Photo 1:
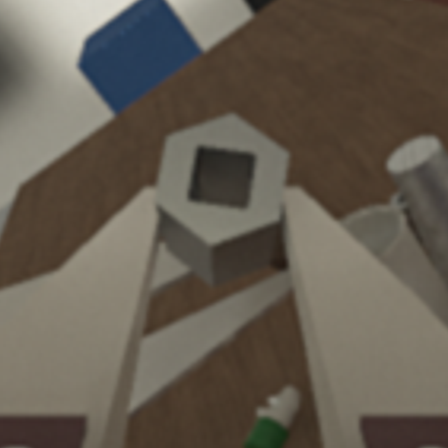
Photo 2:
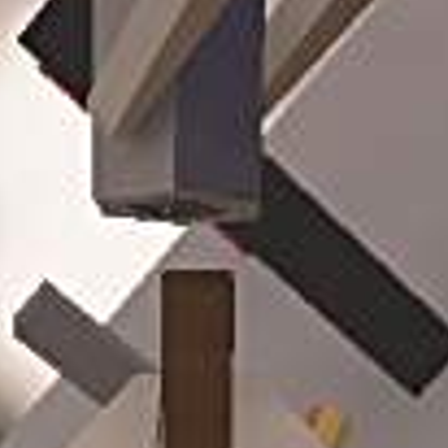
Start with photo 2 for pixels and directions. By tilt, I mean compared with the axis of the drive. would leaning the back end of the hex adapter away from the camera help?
no

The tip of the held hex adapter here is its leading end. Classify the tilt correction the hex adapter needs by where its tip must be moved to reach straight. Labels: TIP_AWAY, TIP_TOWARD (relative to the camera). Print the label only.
TIP_AWAY

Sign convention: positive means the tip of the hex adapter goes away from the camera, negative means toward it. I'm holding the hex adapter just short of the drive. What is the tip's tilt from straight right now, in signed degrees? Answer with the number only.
-19

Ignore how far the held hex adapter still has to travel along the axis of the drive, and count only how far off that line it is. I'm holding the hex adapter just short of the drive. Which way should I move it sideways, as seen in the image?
Right.

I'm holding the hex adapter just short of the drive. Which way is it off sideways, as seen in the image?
Left.

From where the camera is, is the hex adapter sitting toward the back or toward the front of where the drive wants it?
front

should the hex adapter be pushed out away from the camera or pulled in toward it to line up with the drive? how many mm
pushed out away from the camera, 8 mm
